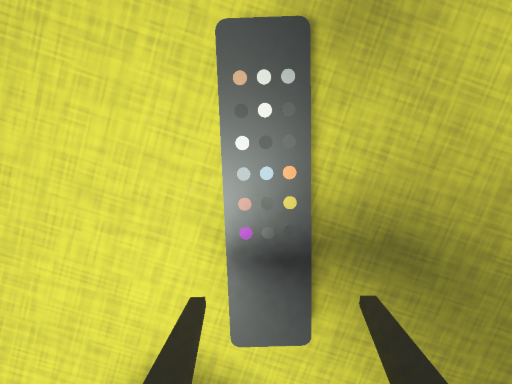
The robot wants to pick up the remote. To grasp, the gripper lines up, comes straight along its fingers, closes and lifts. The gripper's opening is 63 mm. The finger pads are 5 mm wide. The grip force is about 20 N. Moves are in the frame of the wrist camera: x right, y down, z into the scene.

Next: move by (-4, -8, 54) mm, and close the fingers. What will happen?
It's held firmly, and lifts cleanly.

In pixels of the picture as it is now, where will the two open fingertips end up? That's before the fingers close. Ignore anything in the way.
(214, 253) and (320, 252)

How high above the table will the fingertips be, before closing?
5 mm
